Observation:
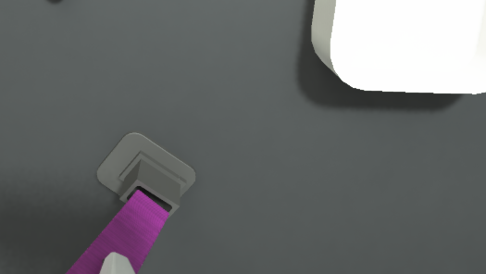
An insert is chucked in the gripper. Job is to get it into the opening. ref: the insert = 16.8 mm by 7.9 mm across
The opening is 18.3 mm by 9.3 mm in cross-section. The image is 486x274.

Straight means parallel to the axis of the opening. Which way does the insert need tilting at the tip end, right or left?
Left
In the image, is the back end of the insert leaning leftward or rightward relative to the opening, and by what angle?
Leftward, 11°
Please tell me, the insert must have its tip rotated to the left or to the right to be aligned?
To the left.
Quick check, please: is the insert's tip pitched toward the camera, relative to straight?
No
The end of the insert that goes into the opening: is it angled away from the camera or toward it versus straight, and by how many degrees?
Away from the camera, 11°
